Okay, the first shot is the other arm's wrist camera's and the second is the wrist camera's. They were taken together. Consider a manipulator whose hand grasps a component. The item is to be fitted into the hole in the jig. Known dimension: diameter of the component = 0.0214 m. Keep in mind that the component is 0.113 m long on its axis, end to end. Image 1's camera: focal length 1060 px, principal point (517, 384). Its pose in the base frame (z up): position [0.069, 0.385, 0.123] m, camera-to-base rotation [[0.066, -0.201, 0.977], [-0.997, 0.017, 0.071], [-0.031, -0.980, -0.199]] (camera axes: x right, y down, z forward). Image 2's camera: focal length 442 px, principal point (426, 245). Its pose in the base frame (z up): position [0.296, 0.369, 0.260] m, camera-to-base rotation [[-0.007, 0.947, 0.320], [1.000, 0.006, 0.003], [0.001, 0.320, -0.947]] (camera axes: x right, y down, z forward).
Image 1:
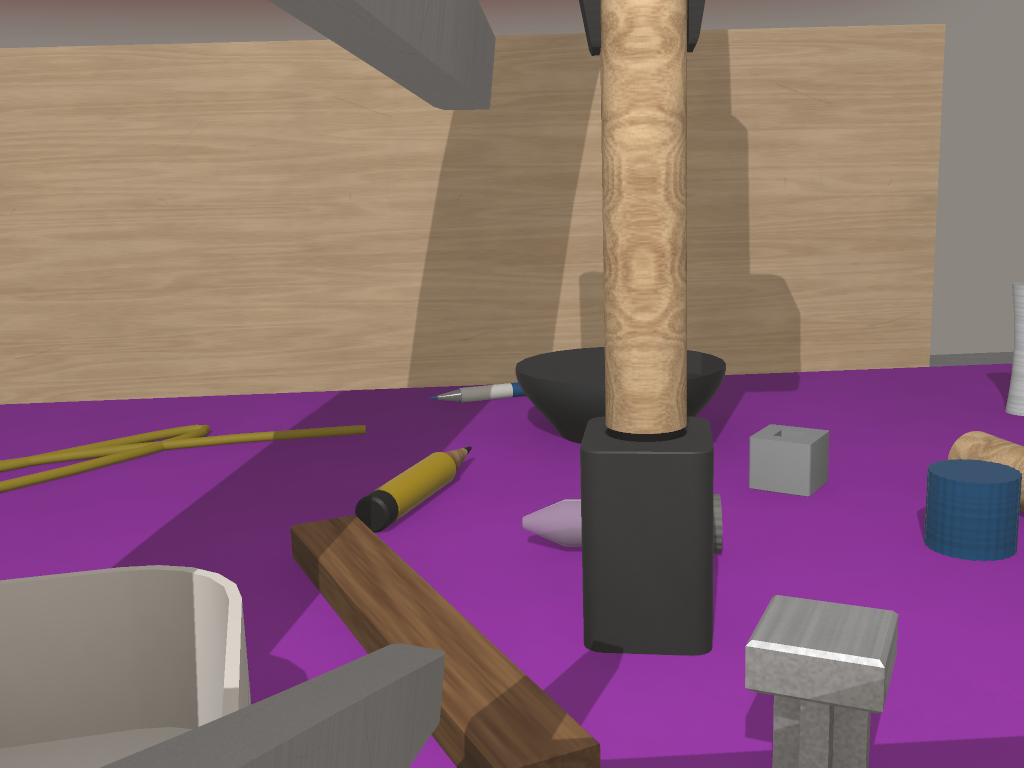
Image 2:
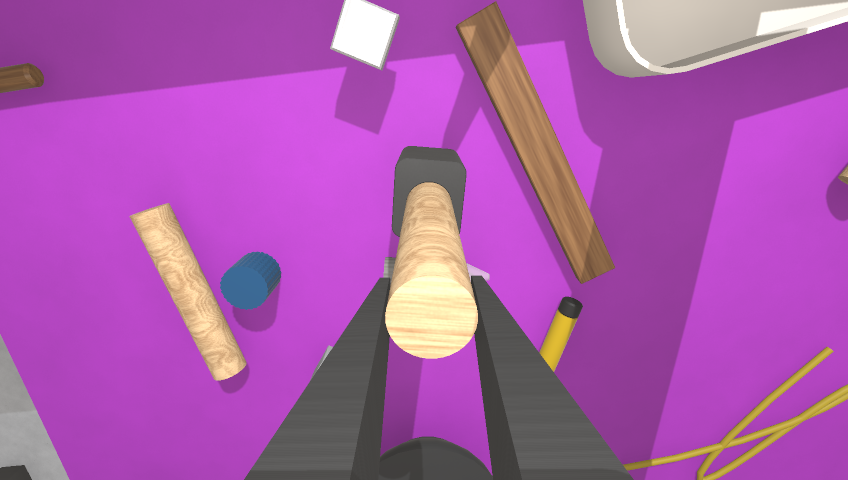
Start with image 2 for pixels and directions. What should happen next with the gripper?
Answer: It's lined up and straight, so guide it straight in.
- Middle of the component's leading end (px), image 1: (646, 424)
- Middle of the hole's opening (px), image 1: (646, 431)
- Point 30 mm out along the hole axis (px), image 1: (645, 319)
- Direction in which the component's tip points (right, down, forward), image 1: [0.03, 0.98, 0.20]
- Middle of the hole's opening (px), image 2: (428, 204)
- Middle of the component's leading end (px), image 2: (428, 204)
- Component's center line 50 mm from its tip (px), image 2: (429, 236)
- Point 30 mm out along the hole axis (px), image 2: (429, 220)
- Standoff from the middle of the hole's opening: 2 mm
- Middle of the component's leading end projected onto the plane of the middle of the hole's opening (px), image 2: (428, 203)
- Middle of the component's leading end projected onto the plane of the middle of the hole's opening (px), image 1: (646, 431)
